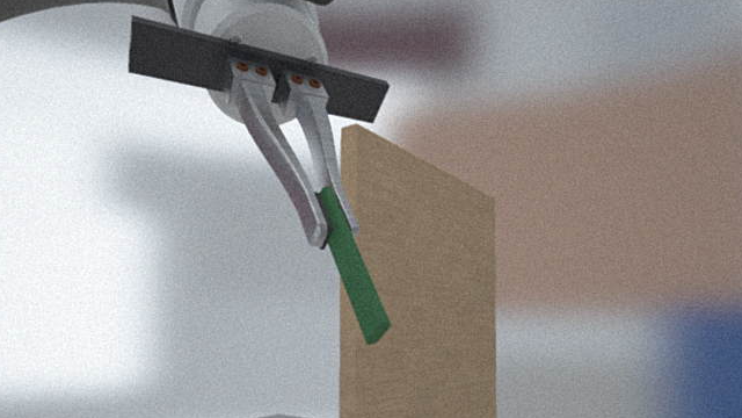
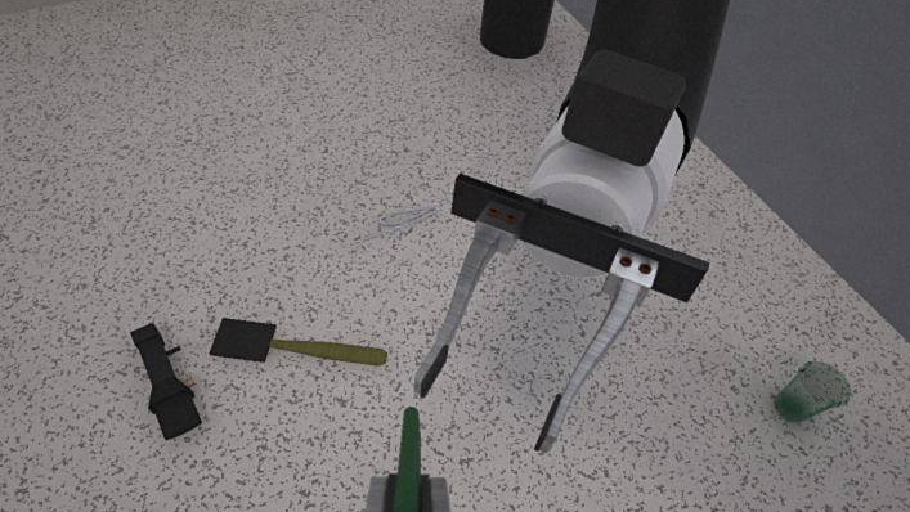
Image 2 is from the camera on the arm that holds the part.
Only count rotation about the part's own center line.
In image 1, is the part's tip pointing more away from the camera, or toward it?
Toward
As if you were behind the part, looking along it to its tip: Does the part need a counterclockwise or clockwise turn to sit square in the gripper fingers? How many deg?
Clockwise, 7°
